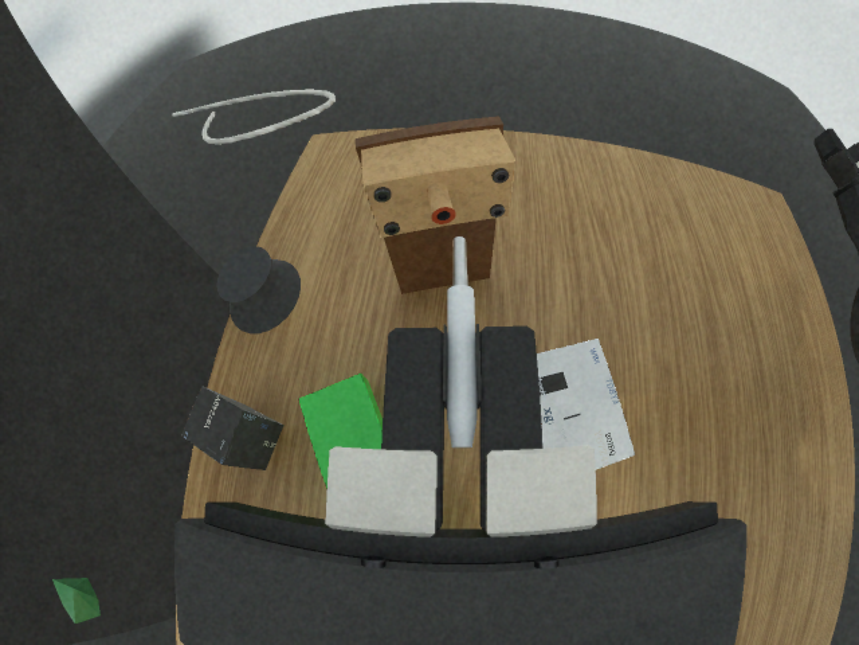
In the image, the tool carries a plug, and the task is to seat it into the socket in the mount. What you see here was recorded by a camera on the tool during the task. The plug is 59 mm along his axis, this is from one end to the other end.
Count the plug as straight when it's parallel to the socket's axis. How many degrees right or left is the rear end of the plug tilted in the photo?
10° left.

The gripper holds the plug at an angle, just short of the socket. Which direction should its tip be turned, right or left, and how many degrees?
Left, 10 degrees

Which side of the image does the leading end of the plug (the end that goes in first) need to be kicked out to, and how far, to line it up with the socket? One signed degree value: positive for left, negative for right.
10°

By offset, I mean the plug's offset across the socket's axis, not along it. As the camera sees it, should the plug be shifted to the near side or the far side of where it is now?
the far side

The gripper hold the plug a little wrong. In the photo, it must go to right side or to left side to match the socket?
Left side
